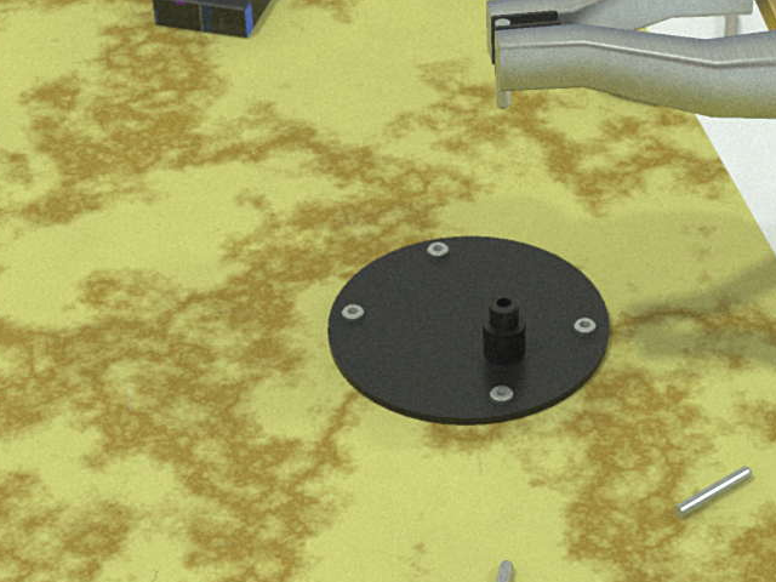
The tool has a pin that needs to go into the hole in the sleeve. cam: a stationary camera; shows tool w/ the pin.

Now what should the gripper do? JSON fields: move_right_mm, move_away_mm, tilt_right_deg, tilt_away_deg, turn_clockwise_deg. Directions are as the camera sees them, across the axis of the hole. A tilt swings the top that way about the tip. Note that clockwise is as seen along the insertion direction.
{"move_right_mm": 0.0, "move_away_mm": 0.0, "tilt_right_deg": 0, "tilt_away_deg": 0, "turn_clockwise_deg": 0}

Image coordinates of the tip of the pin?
(502, 107)

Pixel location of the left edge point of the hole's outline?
(496, 302)

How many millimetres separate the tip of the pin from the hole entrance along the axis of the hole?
71 mm

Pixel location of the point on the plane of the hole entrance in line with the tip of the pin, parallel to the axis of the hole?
(503, 302)

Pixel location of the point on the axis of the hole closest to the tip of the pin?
(502, 107)
